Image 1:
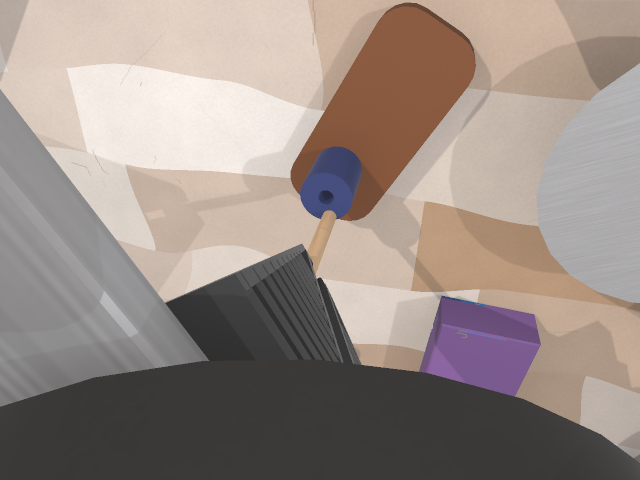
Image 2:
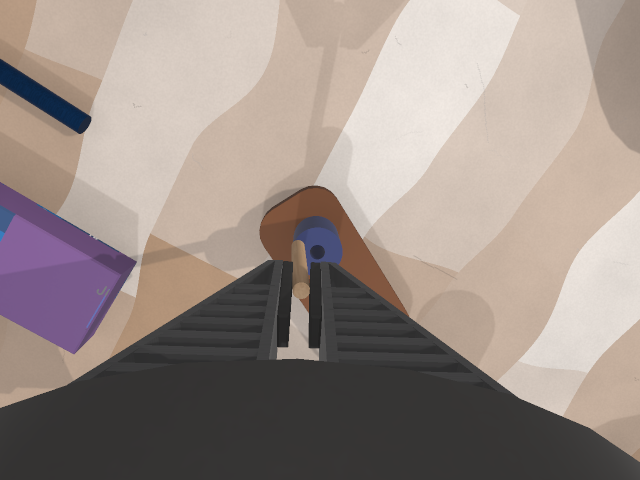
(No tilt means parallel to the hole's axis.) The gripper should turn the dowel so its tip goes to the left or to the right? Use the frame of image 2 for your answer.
So the tip goes to the right.
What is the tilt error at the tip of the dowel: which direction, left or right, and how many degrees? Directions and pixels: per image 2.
Left, 2°
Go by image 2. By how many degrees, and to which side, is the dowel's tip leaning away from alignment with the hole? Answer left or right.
2 degrees, left
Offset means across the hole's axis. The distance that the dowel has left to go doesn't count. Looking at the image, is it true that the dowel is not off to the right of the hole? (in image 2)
Yes
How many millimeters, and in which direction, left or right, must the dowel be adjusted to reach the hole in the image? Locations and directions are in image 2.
6.1 mm, right
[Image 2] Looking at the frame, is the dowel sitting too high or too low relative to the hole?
Too high
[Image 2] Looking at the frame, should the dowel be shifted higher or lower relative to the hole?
Lower
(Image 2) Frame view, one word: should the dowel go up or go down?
down
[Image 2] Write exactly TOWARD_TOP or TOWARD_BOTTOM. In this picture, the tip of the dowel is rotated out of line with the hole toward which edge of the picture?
TOWARD_TOP
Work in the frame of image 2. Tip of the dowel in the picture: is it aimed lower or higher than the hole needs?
higher
